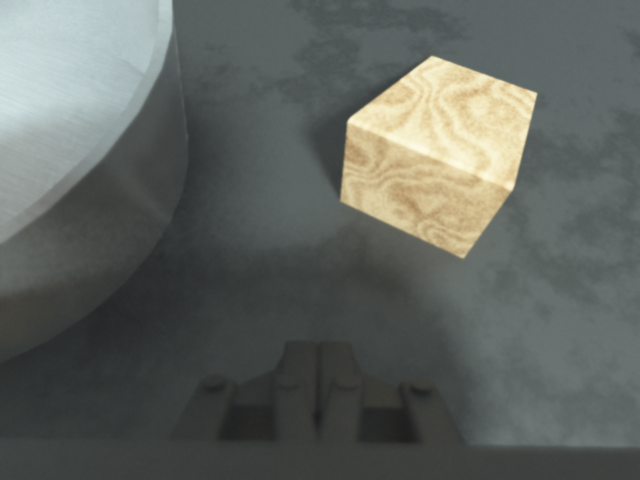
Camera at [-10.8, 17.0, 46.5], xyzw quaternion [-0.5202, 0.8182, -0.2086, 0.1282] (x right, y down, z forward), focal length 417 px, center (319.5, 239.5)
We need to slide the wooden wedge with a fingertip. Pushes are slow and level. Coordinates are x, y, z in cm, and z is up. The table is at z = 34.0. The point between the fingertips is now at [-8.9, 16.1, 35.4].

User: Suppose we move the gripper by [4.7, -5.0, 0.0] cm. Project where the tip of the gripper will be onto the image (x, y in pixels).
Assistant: [395, 173]

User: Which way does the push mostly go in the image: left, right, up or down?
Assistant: up

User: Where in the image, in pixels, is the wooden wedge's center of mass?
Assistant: [442, 143]

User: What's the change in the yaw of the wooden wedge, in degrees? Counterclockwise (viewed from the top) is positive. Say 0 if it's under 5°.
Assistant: -6

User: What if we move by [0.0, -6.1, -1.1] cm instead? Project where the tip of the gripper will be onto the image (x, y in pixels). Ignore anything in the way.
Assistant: [494, 293]

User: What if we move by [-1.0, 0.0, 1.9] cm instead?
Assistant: [339, 400]
